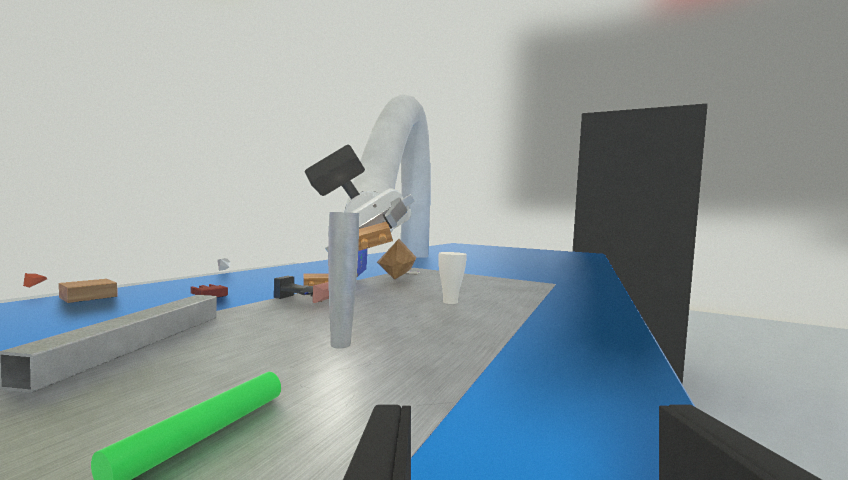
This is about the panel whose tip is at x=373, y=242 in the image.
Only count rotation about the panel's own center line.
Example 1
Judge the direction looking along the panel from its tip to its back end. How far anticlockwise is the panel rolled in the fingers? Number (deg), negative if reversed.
-17
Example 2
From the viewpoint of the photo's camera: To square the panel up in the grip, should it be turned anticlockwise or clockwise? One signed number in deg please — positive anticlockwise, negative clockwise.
17
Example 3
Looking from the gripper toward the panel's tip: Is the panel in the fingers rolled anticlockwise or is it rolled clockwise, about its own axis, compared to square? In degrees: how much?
17° anticlockwise
